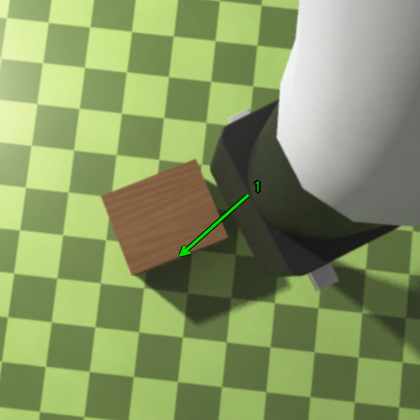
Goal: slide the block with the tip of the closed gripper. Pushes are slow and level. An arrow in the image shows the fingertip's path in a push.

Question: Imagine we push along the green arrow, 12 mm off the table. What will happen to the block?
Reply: It slides, and turns clockwise by about 30° (seen from above).
